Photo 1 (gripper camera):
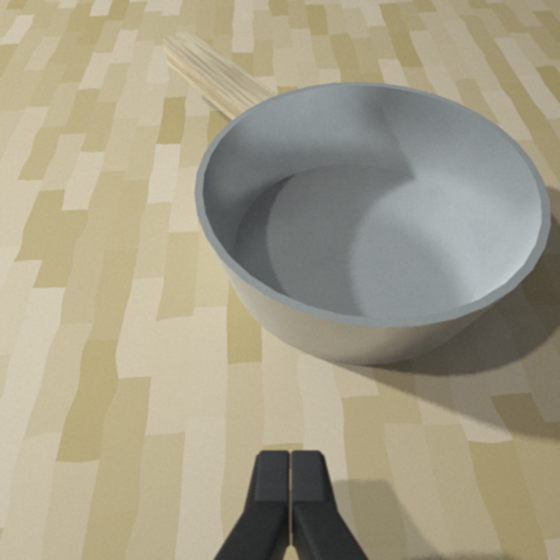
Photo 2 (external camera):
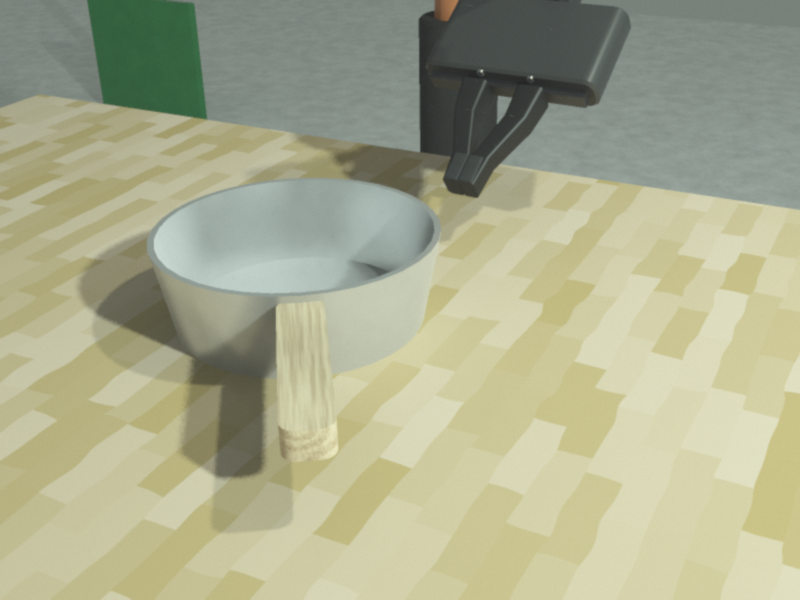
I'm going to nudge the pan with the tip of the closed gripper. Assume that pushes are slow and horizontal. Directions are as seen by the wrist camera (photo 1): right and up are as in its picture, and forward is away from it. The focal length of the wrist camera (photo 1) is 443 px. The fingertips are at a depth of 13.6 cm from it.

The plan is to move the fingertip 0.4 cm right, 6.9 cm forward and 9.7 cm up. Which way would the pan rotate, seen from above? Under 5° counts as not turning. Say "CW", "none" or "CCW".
CW

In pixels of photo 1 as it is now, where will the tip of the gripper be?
(295, 198)

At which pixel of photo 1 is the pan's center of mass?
(349, 219)

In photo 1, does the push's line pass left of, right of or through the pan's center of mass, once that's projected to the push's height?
Left of it
